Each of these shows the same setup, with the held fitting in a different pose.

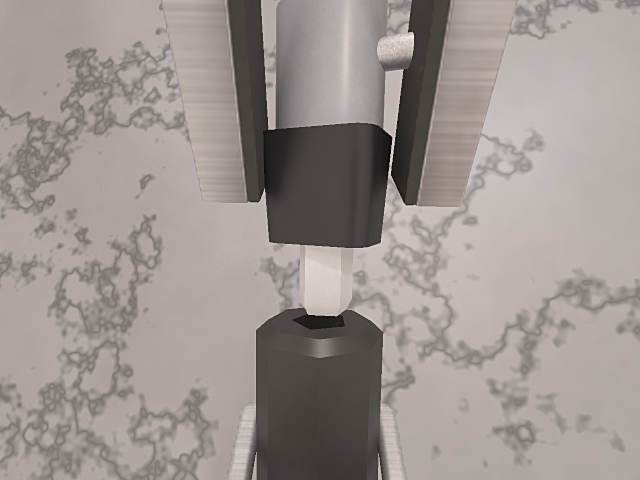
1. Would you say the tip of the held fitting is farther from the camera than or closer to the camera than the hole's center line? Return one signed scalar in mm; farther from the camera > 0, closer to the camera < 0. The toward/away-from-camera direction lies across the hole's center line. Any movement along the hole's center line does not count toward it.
-1
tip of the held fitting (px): (324, 310)
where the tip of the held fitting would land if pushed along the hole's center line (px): (324, 322)
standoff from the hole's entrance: 3 mm

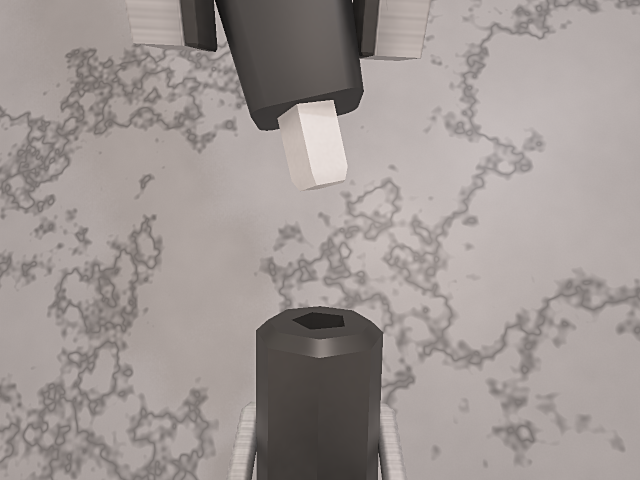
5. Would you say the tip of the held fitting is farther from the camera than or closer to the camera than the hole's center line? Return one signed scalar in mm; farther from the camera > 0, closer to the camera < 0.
-5
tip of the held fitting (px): (324, 185)
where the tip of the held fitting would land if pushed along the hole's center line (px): (321, 327)
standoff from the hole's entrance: 28 mm

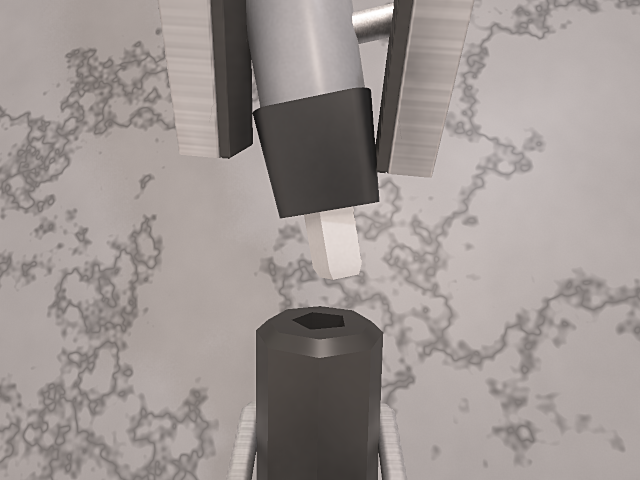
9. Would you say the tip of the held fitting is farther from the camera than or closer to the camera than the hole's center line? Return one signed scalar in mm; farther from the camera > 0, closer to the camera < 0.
3
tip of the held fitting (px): (341, 274)
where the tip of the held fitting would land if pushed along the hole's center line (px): (340, 316)
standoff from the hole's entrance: 10 mm

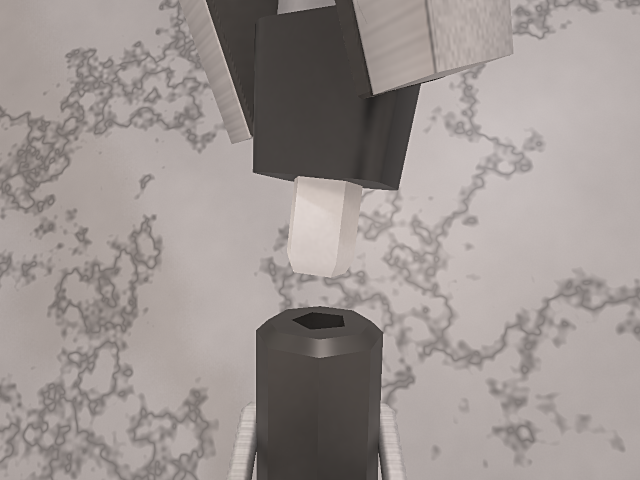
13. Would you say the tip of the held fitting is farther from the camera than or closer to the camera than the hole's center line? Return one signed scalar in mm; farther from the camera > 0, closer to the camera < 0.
-17
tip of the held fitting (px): (316, 270)
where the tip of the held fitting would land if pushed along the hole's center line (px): (314, 353)
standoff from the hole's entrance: 14 mm

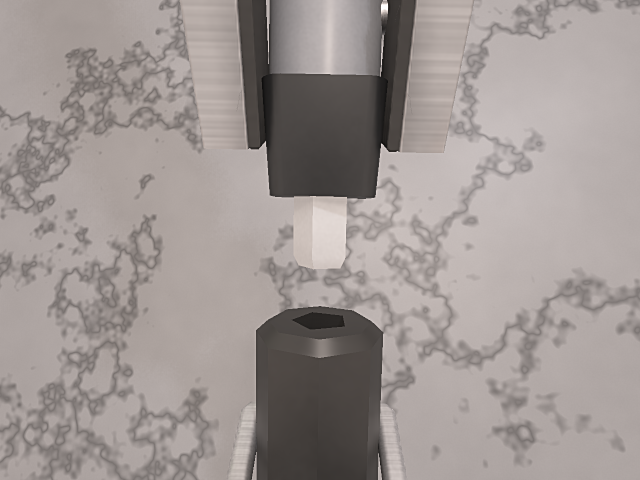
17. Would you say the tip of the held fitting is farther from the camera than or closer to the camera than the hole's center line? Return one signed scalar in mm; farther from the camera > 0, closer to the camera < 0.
0
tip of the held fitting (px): (321, 265)
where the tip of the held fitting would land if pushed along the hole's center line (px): (320, 320)
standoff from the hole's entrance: 12 mm

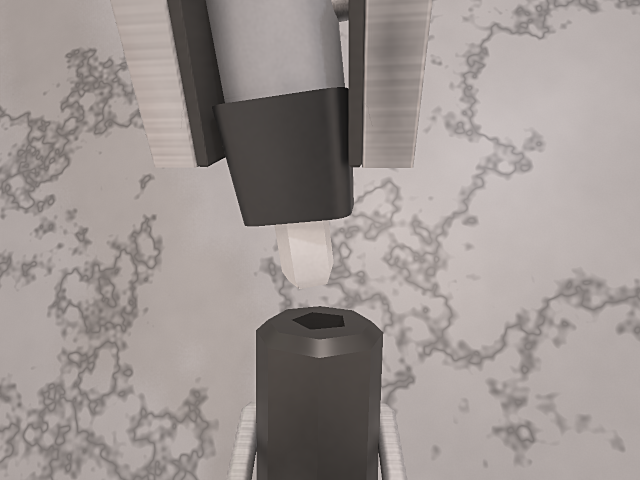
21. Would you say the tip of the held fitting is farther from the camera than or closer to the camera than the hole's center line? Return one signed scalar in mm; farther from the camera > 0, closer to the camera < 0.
0
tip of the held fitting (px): (310, 279)
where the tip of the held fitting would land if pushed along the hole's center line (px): (310, 320)
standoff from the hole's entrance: 9 mm

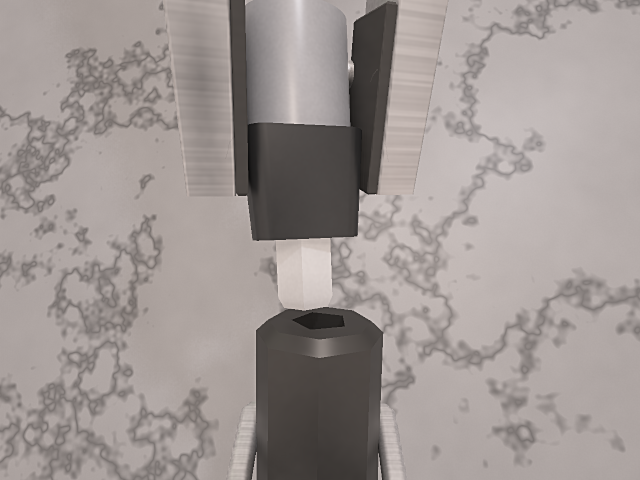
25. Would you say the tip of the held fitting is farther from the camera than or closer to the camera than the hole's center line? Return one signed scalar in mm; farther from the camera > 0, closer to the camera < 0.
0
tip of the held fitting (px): (306, 305)
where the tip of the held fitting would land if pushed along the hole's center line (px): (306, 320)
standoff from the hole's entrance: 3 mm

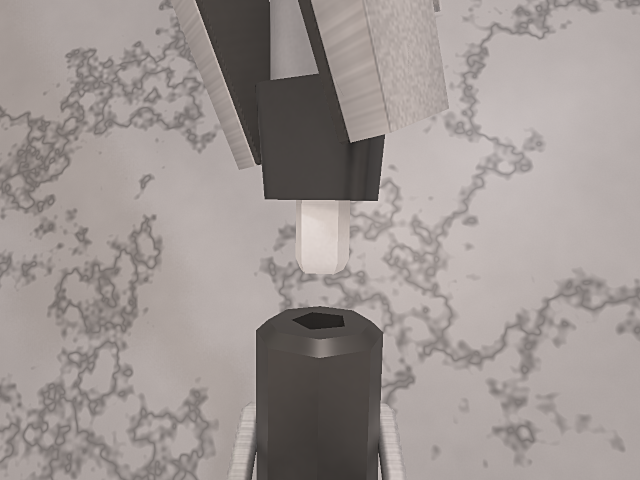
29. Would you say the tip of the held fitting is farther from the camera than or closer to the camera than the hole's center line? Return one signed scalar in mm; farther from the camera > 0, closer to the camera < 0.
-2
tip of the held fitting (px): (321, 270)
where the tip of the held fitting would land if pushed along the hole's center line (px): (320, 322)
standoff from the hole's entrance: 11 mm
